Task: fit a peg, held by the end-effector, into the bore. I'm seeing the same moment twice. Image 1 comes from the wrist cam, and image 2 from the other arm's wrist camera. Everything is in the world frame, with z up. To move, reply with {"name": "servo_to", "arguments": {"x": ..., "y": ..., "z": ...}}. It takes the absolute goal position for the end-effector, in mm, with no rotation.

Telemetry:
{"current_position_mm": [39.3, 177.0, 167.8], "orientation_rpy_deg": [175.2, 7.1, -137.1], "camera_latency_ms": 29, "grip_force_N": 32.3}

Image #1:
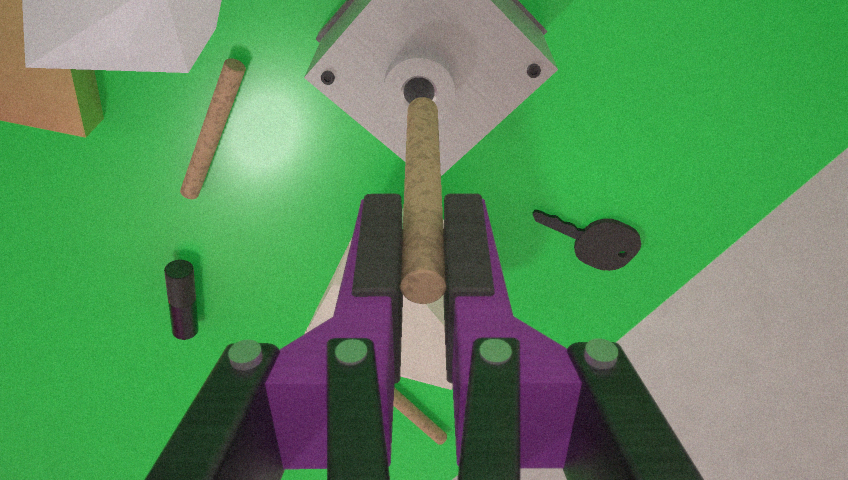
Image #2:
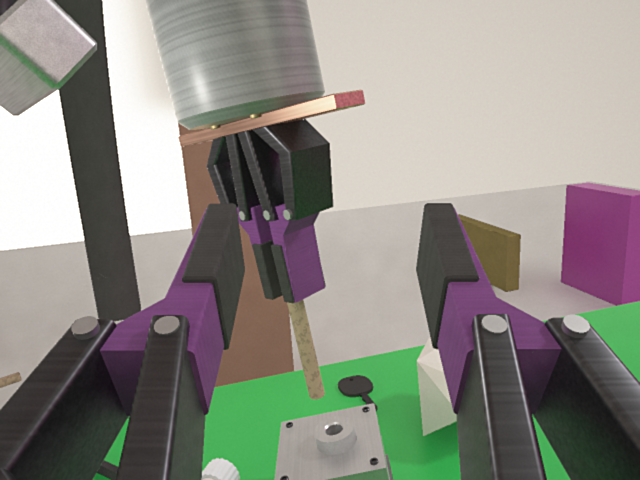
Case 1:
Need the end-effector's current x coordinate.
39.3 mm
